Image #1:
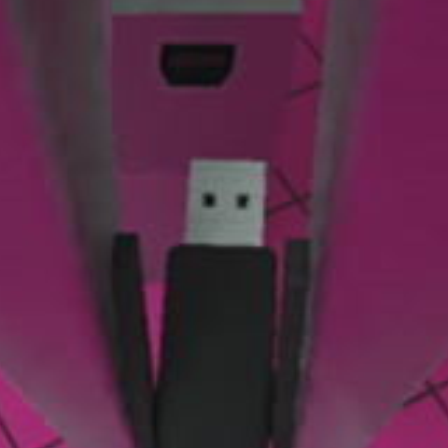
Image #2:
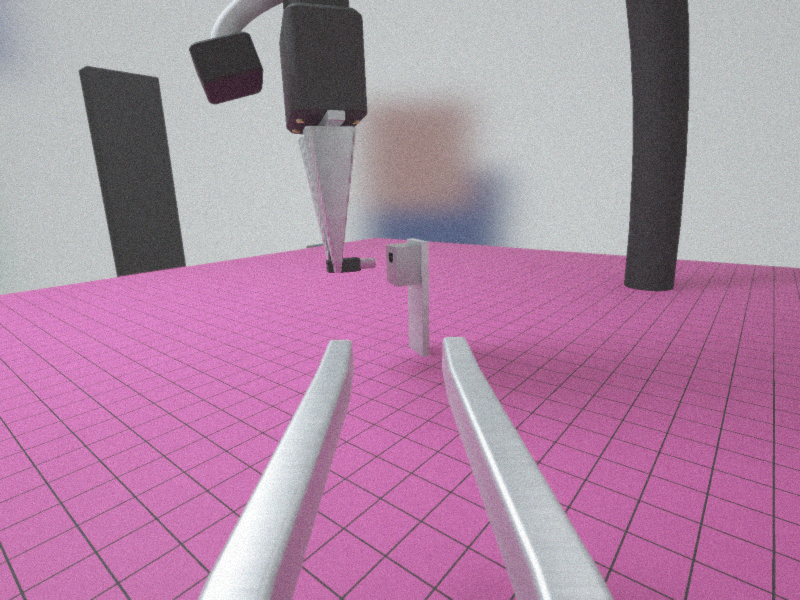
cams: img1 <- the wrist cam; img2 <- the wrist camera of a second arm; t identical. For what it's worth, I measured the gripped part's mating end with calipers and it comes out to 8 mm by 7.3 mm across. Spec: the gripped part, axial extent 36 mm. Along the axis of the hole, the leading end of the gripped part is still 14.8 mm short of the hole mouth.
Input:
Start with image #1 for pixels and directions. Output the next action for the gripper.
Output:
Tilt the gripped part's tail end 6° to the right, pivoting on its tip. Twist it 4° clockwise, as seen from its tail end. Move the gripped part 3 mm to the left and 3 mm toward the viewer. Then guide it straight in.
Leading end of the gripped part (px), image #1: (228, 178)
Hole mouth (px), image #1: (196, 65)
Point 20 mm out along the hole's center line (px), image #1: (204, 204)
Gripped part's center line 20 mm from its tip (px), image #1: (219, 333)
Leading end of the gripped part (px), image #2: (374, 262)
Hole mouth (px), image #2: (390, 257)
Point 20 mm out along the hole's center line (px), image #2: (366, 259)
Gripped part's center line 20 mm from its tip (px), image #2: (348, 264)
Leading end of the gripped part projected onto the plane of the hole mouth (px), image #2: (392, 261)
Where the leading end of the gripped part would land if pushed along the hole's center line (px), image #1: (221, 78)
